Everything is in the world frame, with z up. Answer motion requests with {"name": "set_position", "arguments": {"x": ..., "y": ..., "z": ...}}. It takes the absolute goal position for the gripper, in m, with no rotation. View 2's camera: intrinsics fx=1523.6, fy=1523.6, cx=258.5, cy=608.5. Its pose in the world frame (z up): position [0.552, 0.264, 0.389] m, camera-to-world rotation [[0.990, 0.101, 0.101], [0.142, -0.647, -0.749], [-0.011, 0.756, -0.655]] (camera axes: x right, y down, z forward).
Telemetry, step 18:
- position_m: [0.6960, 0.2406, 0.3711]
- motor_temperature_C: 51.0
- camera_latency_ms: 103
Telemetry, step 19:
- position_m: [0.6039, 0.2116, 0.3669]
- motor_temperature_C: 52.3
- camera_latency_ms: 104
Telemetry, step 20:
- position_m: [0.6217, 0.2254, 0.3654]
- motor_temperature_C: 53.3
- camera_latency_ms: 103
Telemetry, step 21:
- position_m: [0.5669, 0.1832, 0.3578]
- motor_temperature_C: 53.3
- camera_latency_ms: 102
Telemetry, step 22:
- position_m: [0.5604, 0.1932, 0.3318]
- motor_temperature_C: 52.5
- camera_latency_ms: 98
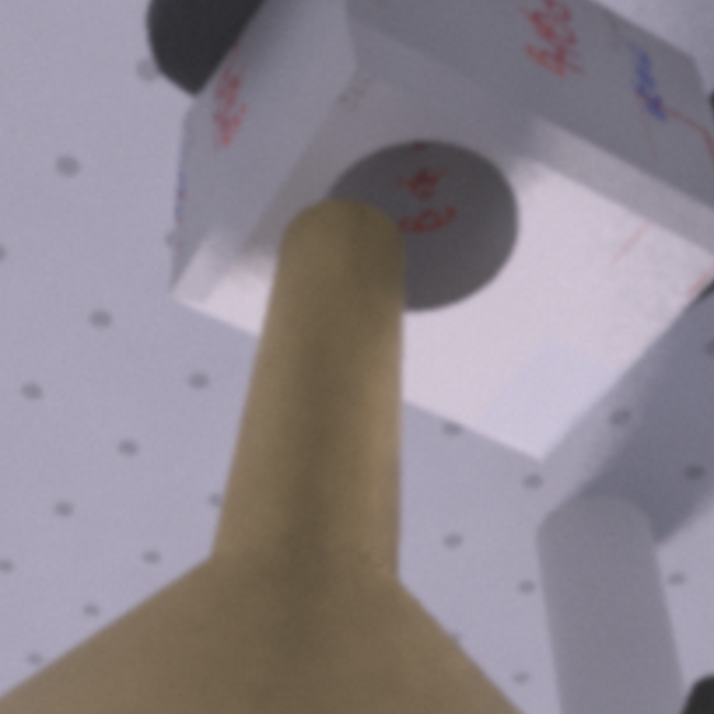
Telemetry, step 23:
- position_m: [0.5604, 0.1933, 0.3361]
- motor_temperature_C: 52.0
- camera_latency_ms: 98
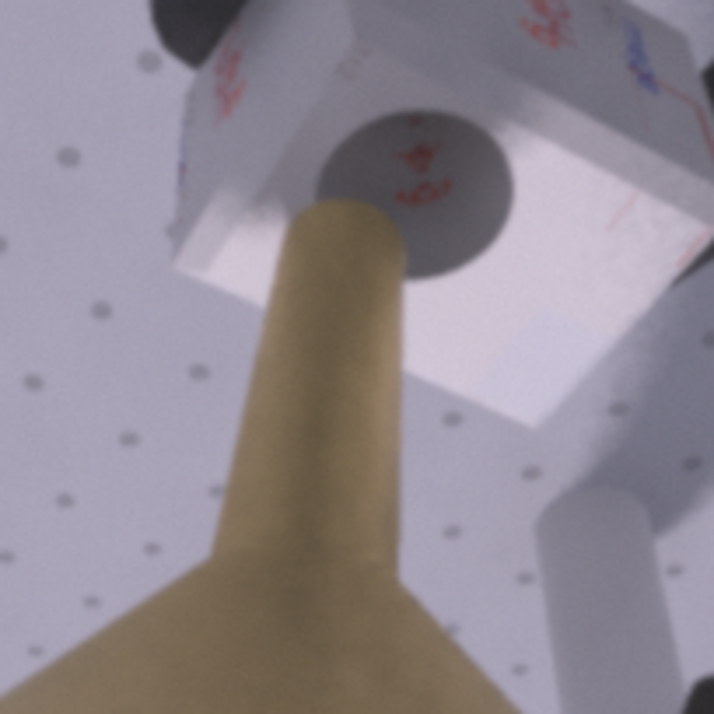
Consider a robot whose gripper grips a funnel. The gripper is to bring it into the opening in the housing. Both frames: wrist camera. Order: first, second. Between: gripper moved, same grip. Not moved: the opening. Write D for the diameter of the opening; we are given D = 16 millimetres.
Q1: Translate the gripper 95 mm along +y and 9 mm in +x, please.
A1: {"name": "set_position", "arguments": {"x": 0.5694, "y": 0.2883, "z": 0.3361}}
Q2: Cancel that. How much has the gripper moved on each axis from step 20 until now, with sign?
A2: [-0.0613, -0.0321, -0.0293]
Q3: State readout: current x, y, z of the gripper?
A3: [0.5604, 0.1933, 0.3361]
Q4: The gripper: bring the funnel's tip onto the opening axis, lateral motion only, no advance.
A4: {"name": "set_position", "arguments": {"x": 0.5659, "y": 0.1957, "z": 0.3361}}
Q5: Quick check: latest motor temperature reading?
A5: 52.0 C
